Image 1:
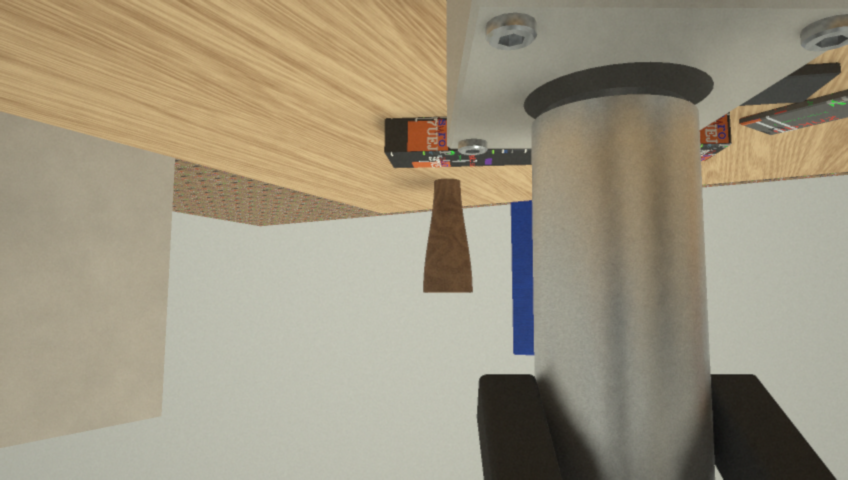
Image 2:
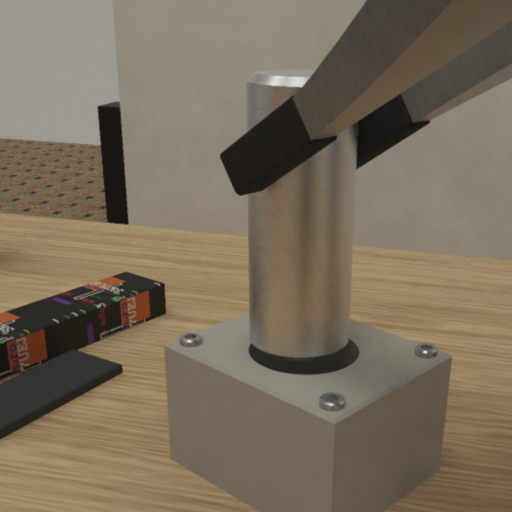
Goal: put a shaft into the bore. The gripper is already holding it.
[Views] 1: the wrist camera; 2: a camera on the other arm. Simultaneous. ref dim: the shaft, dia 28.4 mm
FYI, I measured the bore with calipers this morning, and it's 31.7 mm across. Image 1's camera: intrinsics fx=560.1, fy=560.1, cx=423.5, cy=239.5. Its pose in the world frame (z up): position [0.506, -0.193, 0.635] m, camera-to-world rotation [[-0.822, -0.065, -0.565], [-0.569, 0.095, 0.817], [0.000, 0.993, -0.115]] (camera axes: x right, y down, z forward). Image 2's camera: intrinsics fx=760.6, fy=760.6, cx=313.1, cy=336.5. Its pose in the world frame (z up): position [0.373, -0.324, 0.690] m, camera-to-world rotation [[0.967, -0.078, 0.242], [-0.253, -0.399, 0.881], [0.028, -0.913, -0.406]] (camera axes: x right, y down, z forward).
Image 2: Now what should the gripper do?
Shift the shaft 1.5 mm right and 1.2 mm closer to the camera. Then push it straight in.
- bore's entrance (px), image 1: (613, 100)
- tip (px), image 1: (611, 112)
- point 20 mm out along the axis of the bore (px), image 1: (618, 211)
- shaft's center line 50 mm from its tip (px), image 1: (619, 395)
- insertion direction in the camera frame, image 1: [0.00, -0.99, 0.11]
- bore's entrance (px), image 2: (304, 349)
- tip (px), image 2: (299, 343)
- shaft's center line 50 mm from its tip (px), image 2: (301, 167)
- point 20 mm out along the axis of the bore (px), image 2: (305, 283)
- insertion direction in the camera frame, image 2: [-0.03, 0.91, 0.41]
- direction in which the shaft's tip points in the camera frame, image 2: [-0.02, 0.92, 0.39]
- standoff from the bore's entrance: 1.5 mm
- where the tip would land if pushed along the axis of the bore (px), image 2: (298, 347)
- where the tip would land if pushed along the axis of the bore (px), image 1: (610, 103)
